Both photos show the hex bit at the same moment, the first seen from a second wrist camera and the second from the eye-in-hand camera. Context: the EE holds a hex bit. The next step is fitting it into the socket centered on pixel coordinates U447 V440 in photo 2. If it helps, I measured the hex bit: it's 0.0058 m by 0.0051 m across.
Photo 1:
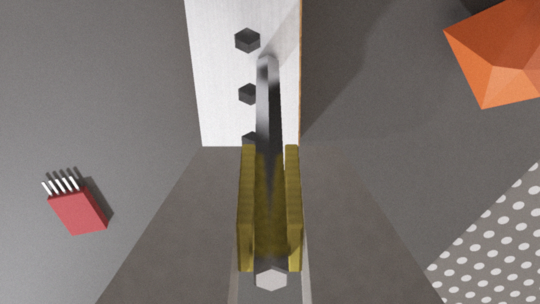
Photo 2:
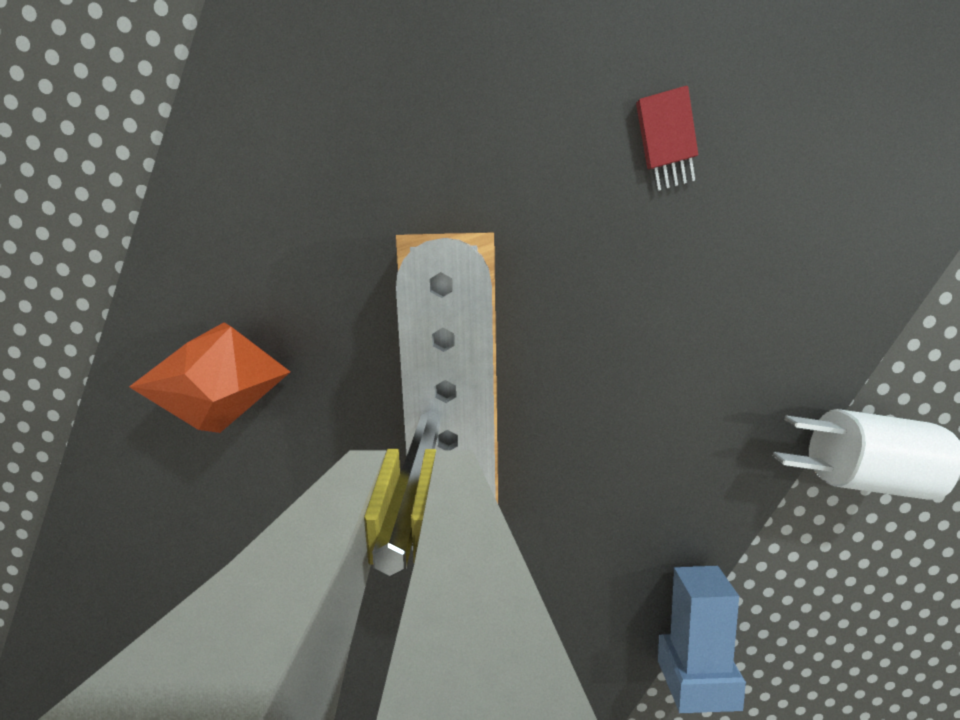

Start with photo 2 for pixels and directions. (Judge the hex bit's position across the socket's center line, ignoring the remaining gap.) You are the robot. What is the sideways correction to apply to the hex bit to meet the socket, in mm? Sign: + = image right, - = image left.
+6 mm
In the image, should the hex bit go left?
No
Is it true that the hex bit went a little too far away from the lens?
No
